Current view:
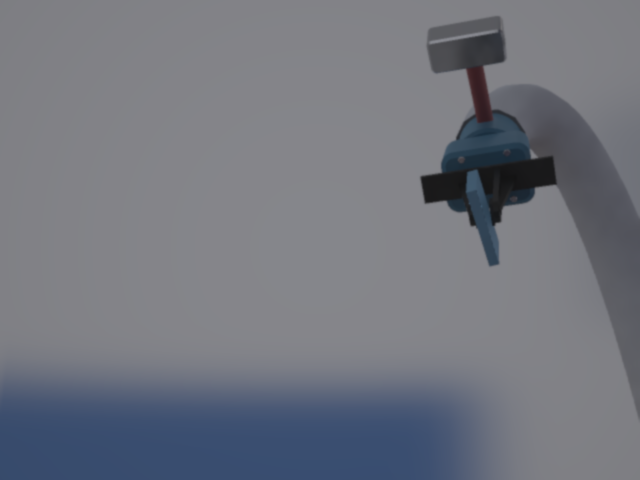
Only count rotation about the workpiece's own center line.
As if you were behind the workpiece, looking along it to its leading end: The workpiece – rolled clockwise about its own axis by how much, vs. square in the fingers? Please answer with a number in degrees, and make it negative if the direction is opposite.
7
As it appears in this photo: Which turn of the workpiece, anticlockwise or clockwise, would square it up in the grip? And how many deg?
7 degrees clockwise
